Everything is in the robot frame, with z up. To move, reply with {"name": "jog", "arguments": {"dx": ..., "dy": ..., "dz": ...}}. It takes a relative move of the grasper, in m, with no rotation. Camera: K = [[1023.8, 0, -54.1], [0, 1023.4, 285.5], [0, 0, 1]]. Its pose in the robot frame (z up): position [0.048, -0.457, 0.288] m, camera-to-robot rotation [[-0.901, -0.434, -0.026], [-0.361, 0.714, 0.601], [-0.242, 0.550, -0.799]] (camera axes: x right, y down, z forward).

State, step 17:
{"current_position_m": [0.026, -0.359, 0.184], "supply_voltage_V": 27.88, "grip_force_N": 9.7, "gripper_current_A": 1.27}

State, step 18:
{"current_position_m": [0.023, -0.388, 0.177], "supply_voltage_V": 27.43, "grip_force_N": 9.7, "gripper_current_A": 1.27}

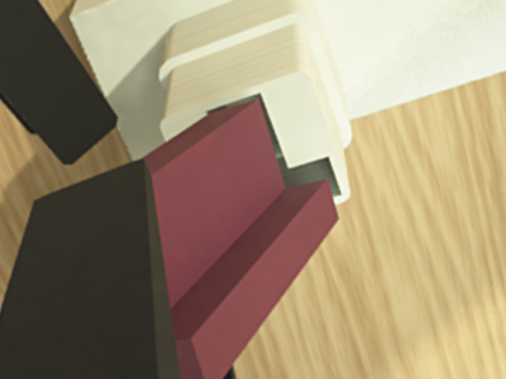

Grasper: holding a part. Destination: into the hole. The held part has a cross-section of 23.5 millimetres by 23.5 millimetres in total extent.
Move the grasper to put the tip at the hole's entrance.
{"name": "jog", "arguments": {"dx": -0.002, "dy": 0.004, "dz": -0.013}}

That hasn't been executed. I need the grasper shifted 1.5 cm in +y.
{"name": "jog", "arguments": {"dx": 0.000, "dy": 0.015, "dz": 0.000}}
